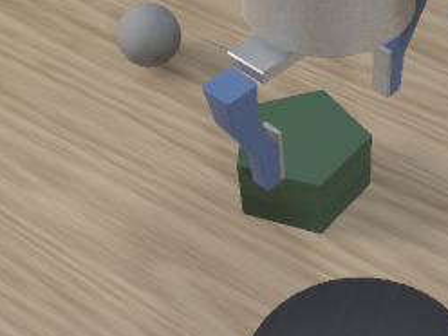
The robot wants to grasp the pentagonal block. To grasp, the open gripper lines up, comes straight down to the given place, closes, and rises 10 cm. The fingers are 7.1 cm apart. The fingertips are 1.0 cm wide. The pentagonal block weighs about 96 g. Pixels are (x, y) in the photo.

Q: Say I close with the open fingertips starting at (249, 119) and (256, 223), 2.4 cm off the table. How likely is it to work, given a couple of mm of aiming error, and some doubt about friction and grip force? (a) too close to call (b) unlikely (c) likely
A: a
